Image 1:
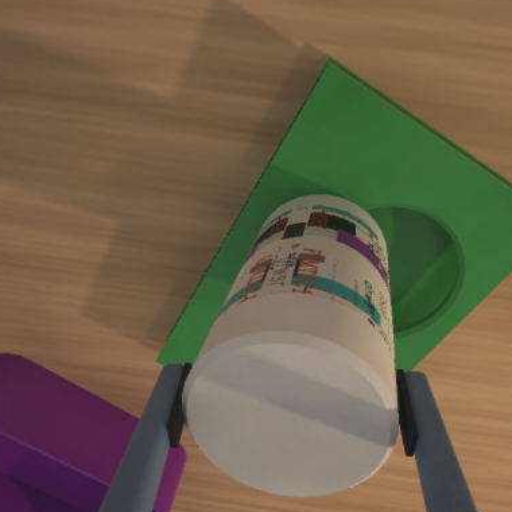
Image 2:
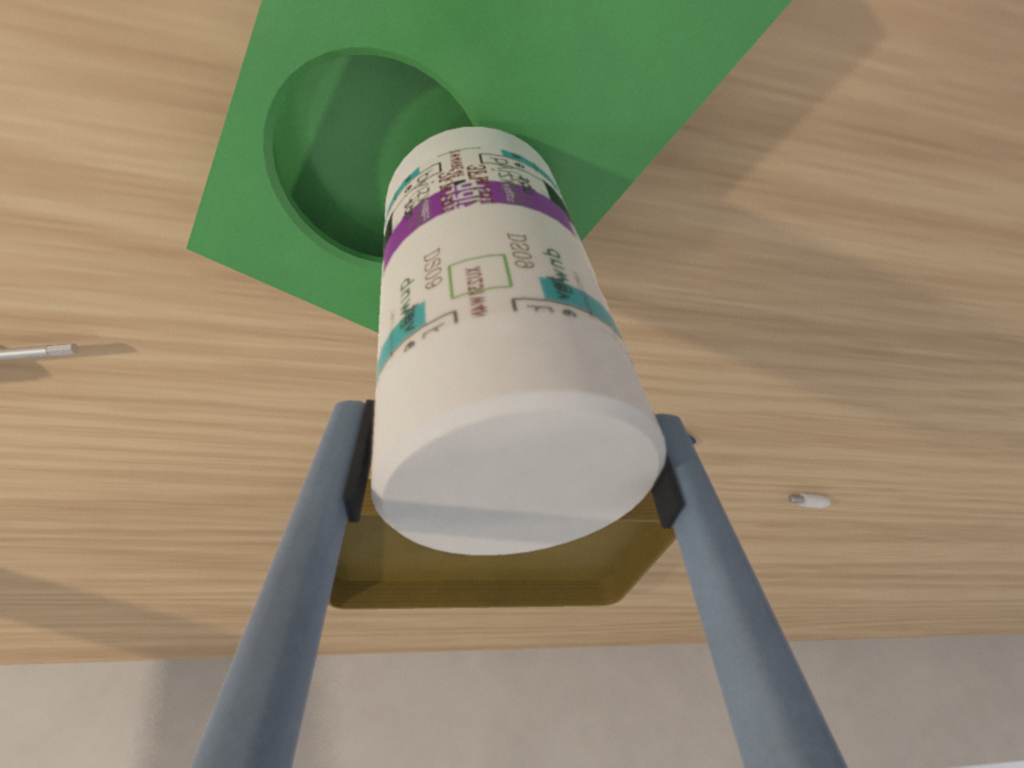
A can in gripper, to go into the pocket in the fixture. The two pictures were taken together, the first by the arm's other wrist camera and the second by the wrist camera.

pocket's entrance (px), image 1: [384, 277]
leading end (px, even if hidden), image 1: [320, 257]
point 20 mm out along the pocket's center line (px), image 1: [388, 301]
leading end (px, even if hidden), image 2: [473, 214]
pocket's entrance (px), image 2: [382, 177]
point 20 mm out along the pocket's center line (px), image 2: [375, 207]
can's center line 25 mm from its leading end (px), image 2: [481, 258]
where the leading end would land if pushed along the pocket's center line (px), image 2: [473, 211]
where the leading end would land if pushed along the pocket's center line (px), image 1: [320, 254]
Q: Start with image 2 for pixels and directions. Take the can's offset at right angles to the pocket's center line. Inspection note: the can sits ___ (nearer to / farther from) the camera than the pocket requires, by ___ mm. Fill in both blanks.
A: Farther from, 7.1 mm
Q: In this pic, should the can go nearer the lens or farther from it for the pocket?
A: Nearer
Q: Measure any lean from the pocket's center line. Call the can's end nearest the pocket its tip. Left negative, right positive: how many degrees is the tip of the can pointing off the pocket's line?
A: -4°
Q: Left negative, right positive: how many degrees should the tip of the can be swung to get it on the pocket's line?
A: 4°
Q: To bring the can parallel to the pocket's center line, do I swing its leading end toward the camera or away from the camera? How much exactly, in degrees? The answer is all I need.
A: 2° away
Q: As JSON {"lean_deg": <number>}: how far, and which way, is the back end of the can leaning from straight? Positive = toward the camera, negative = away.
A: {"lean_deg": -2}
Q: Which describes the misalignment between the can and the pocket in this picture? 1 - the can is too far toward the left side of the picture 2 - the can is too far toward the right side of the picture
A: 2
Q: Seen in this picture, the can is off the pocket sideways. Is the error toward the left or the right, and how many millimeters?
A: Toward the right, 29.0 mm
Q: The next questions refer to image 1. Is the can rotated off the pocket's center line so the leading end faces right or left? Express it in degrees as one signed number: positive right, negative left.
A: 3
